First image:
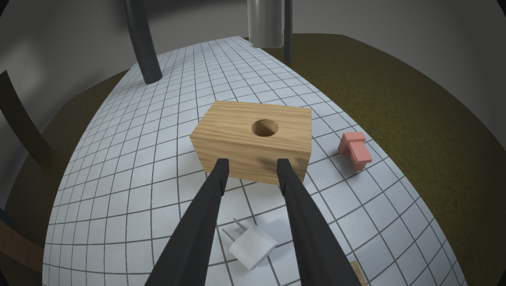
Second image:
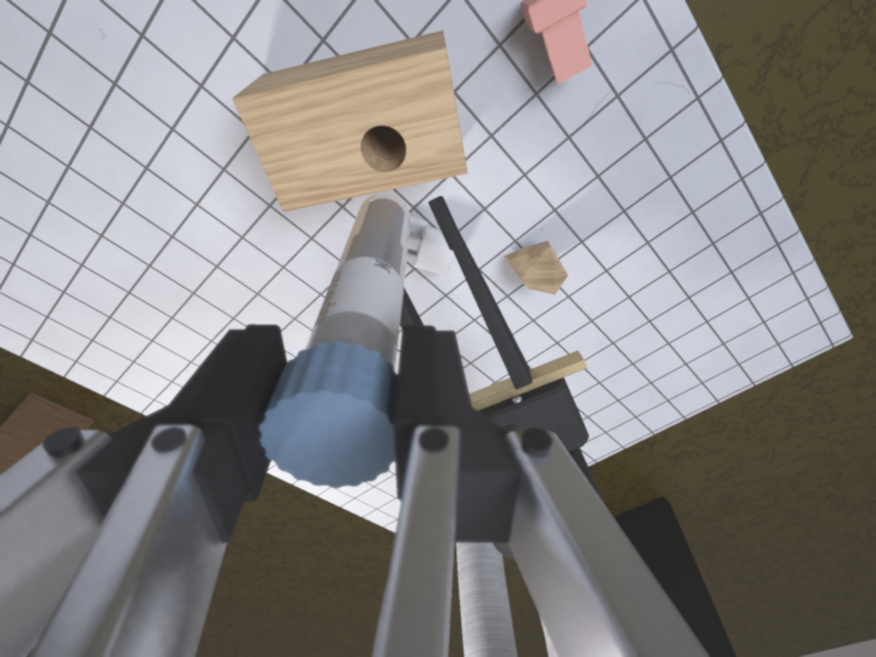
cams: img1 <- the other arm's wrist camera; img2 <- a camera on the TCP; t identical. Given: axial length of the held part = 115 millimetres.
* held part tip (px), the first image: (266,46)
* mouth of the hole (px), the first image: (264,127)
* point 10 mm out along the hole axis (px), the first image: (264,117)
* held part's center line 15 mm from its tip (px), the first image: (266,21)
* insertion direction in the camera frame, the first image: [0.07, 0.70, 0.71]
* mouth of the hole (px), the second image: (383,149)
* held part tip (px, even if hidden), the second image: (384,218)
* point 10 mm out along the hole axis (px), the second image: (382,156)
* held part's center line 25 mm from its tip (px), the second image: (378,244)
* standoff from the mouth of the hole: 68.7 mm
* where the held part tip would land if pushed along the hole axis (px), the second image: (394,156)
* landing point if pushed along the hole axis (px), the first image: (268,131)
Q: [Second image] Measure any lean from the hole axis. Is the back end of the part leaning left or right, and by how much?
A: Left, 2°
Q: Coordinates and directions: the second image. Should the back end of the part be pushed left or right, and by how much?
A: Right, 2°
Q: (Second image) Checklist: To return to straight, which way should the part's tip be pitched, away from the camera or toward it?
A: The tip should be pitched 5° toward the camera.
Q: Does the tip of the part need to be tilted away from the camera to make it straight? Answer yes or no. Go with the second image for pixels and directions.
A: no
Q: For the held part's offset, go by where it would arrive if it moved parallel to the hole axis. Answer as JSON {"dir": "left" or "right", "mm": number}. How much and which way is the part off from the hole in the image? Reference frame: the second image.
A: {"dir": "right", "mm": 5.8}
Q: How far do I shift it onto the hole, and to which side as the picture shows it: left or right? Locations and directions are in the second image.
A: 5.8 mm to the left
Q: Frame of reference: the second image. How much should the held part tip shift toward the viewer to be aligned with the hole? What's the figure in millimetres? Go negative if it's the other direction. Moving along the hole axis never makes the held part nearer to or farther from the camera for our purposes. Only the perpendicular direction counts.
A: +2.4
